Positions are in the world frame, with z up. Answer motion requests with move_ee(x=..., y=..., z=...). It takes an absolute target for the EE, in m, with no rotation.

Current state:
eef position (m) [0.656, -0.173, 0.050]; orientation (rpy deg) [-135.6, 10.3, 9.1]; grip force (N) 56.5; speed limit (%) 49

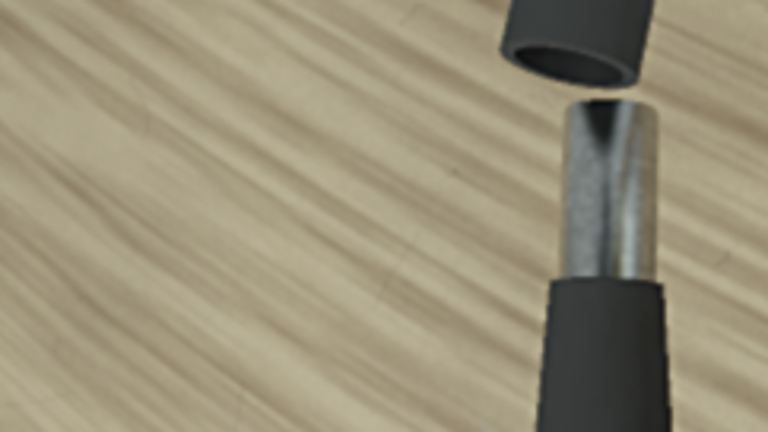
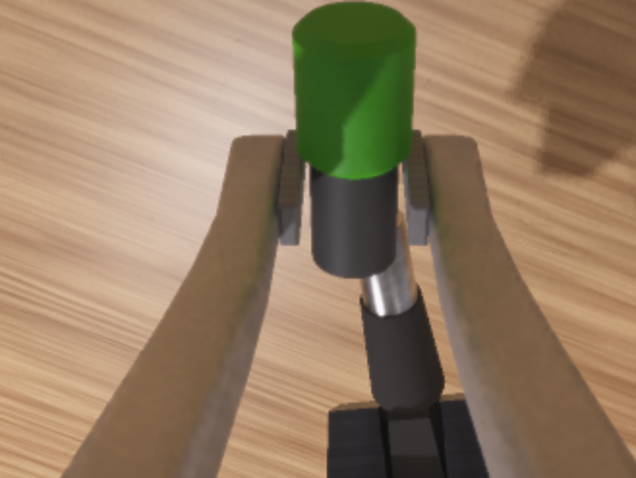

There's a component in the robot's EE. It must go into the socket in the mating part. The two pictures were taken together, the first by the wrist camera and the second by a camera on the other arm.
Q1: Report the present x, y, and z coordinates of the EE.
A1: [0.656, -0.173, 0.050]

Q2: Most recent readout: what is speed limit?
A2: 49%
